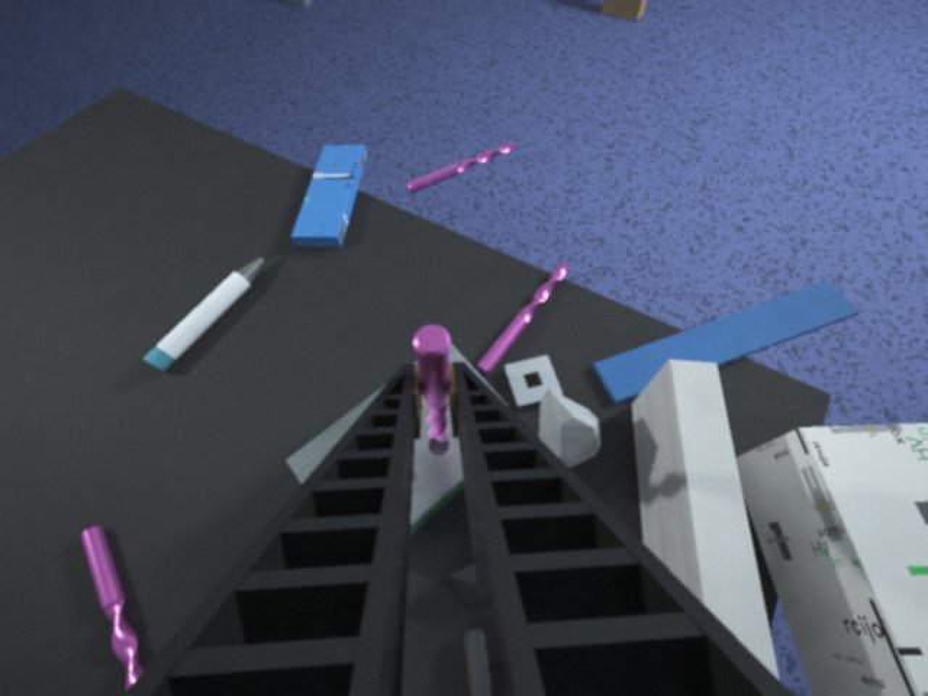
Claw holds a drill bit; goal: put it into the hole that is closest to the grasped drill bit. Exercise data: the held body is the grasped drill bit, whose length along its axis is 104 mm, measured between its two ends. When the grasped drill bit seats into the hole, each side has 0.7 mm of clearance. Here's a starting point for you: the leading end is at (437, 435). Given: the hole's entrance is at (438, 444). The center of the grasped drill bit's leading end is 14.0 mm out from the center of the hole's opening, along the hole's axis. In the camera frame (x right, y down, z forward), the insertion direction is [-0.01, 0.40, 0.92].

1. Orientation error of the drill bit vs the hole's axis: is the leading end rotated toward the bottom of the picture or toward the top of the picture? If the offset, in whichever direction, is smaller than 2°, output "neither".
down
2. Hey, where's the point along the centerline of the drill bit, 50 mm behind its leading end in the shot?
(435, 403)
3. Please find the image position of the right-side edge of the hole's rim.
(449, 444)
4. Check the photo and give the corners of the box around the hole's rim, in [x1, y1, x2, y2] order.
[428, 434, 449, 455]
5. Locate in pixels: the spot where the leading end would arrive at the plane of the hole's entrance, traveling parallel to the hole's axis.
(438, 440)
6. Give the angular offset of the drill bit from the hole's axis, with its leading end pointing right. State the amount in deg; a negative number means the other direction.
-1
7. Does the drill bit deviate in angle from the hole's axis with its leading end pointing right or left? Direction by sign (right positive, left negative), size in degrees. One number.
-1
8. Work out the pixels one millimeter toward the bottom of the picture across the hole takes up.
2.0
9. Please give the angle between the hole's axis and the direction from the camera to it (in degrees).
10°
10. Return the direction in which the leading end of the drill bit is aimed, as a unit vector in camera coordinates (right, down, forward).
[-0.02, 0.44, 0.90]
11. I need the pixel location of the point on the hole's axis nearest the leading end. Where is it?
(438, 439)
